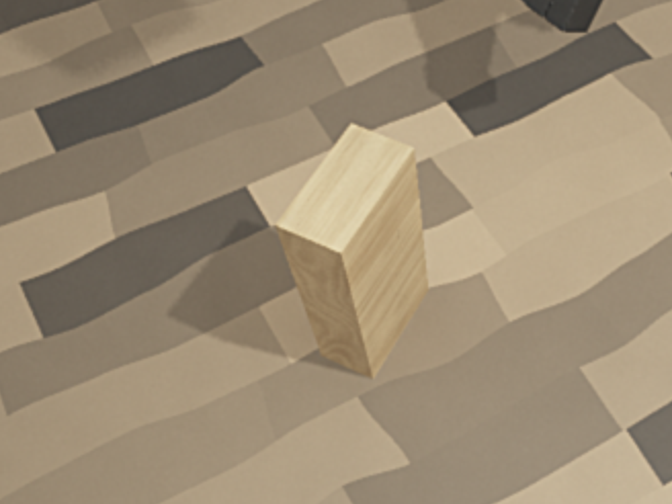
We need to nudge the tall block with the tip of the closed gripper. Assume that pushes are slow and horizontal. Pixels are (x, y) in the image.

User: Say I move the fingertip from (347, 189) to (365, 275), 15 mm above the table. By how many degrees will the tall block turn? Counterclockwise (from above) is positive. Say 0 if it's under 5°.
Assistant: -21
